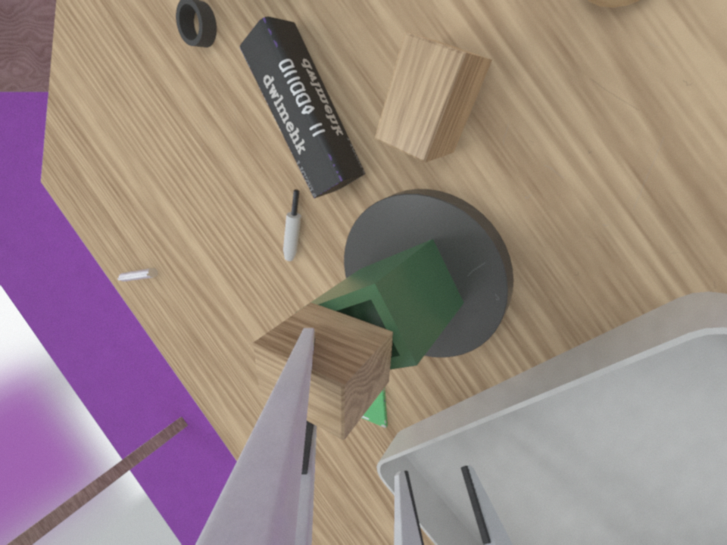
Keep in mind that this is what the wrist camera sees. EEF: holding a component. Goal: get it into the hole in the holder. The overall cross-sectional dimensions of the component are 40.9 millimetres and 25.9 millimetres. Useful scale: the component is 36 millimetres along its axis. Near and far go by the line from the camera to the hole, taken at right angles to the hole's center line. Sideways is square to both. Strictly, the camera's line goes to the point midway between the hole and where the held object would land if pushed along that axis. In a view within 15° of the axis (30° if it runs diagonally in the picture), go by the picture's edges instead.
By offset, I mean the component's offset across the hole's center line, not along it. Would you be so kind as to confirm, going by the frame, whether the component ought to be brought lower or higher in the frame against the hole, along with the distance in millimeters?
Higher, 1.0 mm

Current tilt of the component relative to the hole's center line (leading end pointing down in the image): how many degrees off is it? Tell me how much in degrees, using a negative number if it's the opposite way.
-1

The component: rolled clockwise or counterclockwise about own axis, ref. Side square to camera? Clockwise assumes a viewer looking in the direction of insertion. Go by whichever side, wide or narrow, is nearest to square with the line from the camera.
Counterclockwise

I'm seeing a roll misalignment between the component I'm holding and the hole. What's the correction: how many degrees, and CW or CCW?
34° CCW

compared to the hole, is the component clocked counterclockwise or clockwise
clockwise
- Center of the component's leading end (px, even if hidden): (350, 340)
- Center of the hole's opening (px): (350, 336)
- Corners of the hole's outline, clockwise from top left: (307, 320), (371, 299), (400, 355), (333, 368)
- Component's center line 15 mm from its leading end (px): (330, 359)
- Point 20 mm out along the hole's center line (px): (322, 361)
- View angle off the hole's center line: 48°
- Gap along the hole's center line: 1.8 mm
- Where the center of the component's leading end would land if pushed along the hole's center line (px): (352, 338)
